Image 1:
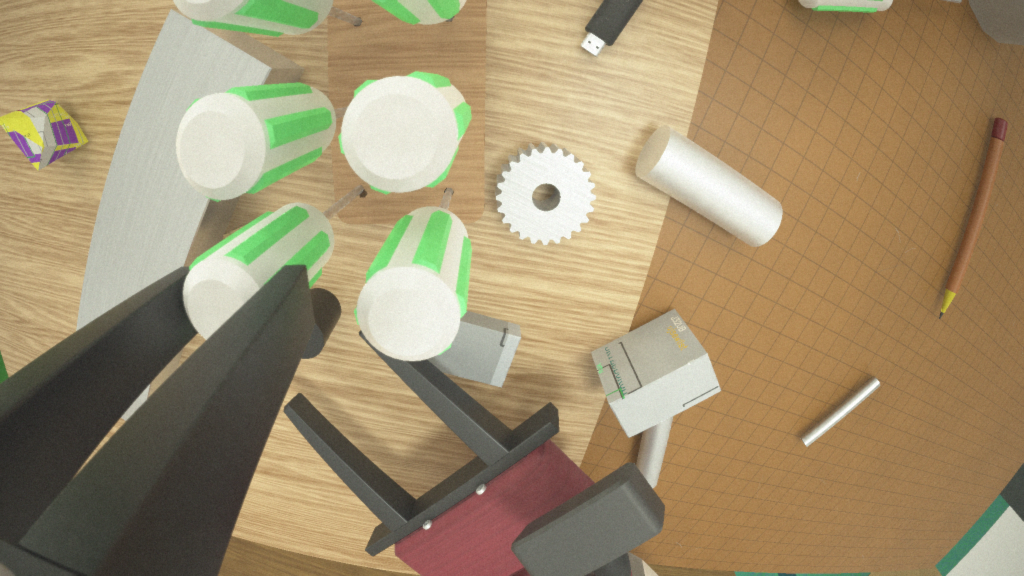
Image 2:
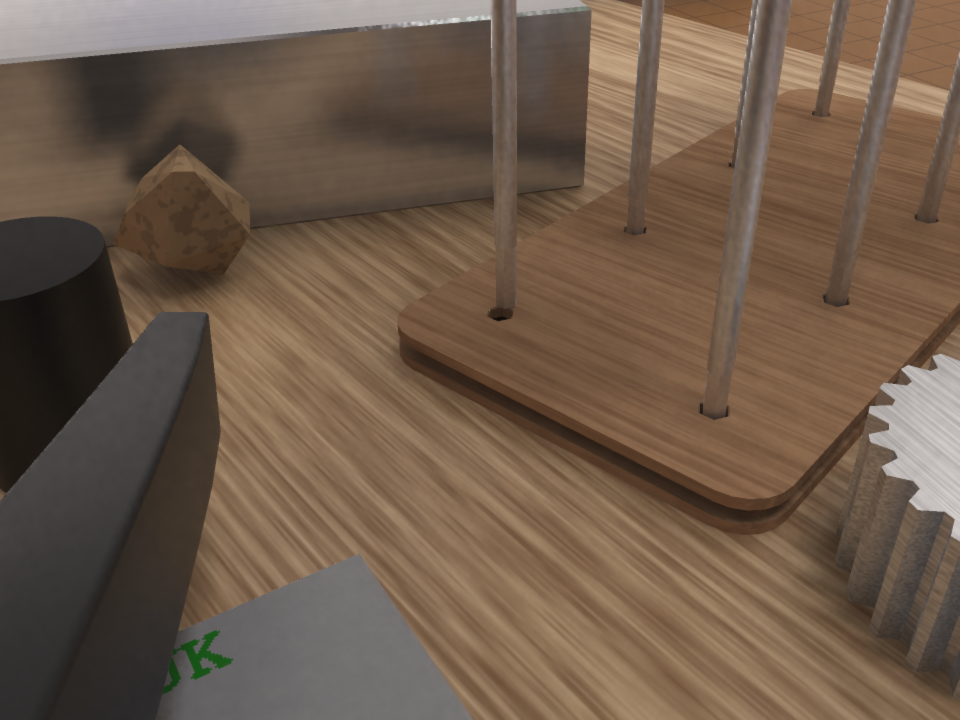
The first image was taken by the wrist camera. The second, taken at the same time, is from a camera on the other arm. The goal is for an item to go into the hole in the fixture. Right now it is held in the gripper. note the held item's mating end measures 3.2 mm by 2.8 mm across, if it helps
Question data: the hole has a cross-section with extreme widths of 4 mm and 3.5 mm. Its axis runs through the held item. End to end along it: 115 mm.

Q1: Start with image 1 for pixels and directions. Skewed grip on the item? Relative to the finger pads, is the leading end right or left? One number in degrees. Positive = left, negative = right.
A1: 0

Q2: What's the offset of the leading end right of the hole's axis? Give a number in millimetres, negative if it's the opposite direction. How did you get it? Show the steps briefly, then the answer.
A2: Leading end at (360, 188), hole at (362, 193)
Gap along the axis ≈ 0.2 mm
Pushed straight in, it lands at (360, 188)
Its miss has a component of 1.6 px left
Scale that way ≈ 2.36 px/mm
Offset = 1.6 / 2.36 = 0.7 mm
Final answer: -0.7

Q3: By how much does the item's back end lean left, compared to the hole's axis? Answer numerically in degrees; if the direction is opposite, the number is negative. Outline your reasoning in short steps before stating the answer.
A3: Leading end at (360, 188)
50 mm back along its center line: (319, 221)
If it were straight, that would be at (321, 223)
The difference has a component of 2.1 px left
At about 2.97 px/mm, that's 2.1 / 2.97 = 0.7 mm
Its back end leans asin(0.7 / 50) = 1° that way, so its leading end points right
Final answer: 1

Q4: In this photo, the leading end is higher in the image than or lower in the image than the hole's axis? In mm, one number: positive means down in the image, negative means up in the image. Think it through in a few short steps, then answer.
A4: Leading end at (360, 188), hole at (362, 193)
Gap along the axis ≈ 0.2 mm
Pushed straight in, it lands at (360, 188)
Its miss has a component of 5.3 px up in the image
Scale that way ≈ 2.41 px/mm
Offset = 5.3 / 2.41 = 2.2 mm
Final answer: -2.2

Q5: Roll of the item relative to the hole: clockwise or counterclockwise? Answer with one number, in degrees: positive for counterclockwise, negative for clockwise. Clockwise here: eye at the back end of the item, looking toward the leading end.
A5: 0

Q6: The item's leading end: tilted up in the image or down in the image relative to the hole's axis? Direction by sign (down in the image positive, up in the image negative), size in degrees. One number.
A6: 1

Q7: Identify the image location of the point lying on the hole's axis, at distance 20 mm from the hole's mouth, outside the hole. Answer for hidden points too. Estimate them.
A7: (349, 205)

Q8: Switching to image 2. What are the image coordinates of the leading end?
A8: (506, 304)

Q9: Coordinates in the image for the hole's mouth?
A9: (500, 313)

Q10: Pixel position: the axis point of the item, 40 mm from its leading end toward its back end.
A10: (503, 27)

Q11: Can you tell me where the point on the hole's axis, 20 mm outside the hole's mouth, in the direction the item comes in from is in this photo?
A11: (499, 186)

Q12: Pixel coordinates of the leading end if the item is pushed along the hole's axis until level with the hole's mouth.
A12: (506, 305)
